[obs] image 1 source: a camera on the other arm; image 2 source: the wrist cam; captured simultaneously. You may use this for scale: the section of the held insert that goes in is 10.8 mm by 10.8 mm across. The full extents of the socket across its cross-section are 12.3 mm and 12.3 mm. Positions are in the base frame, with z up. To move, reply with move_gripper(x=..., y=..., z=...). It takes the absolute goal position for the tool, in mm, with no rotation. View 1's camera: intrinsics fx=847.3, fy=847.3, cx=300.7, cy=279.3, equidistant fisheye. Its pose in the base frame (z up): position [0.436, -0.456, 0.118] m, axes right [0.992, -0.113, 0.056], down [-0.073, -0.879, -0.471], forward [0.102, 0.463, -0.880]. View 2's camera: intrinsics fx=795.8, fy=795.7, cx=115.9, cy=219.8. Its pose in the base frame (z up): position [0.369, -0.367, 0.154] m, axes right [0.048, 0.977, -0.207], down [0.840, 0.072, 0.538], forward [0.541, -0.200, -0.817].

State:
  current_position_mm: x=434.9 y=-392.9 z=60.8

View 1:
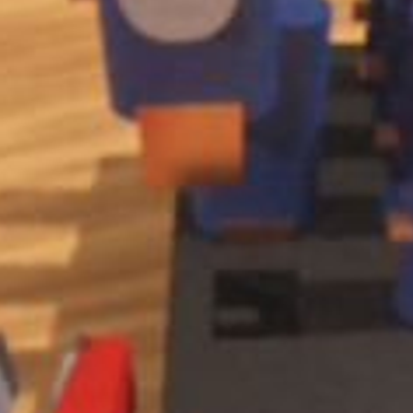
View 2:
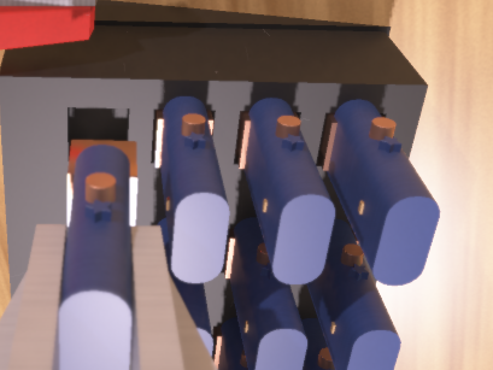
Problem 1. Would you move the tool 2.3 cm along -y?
move_gripper(x=434.9, y=-415.9, z=60.8)
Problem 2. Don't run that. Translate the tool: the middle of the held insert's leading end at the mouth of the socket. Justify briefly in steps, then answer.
Now at x=434.9 y=-392.9 z=60.8
Move by x=6.9 y=-7.2 z=-24.9
x: 434.9 + 6.9 = 441.8
y: -392.9 - 7.2 = -400.1
z: 60.8 - 24.9 = 35.9
Answer: move_gripper(x=441.8, y=-400.1, z=35.9)
